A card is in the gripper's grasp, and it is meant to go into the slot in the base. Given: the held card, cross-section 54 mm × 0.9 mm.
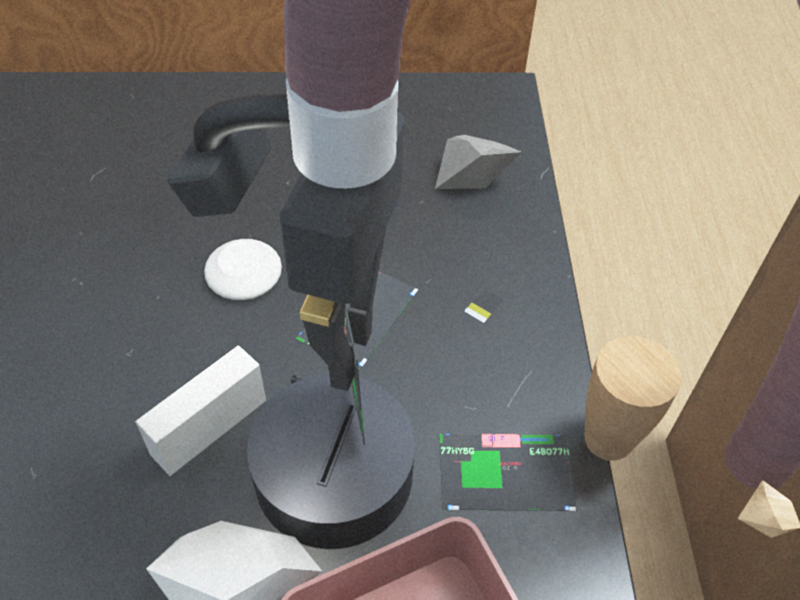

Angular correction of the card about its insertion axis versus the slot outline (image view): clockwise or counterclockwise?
clockwise

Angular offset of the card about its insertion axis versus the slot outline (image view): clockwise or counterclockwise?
counterclockwise

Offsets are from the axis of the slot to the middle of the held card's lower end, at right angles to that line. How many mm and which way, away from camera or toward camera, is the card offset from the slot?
19 mm away from the camera.

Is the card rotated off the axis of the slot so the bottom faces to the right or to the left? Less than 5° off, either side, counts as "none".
none

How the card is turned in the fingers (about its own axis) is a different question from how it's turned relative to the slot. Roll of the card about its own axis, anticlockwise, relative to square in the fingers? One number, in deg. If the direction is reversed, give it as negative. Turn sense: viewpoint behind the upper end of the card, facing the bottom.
28

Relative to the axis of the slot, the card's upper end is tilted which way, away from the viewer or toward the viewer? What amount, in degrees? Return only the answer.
Away, 3°

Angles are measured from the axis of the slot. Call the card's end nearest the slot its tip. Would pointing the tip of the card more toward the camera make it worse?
Yes

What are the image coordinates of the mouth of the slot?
(337, 442)

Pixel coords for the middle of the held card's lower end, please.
(356, 408)

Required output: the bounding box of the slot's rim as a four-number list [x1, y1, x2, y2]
[320, 404, 354, 482]

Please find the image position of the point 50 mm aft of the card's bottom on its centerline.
(352, 360)

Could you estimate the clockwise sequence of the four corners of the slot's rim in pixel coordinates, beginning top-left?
(350, 404), (354, 405), (324, 482), (320, 481)

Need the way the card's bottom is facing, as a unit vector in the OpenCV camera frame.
[0.02, 0.65, 0.76]

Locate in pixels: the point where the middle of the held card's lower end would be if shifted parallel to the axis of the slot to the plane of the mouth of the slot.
(357, 414)

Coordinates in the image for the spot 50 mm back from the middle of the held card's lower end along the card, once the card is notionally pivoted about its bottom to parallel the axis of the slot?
(355, 363)
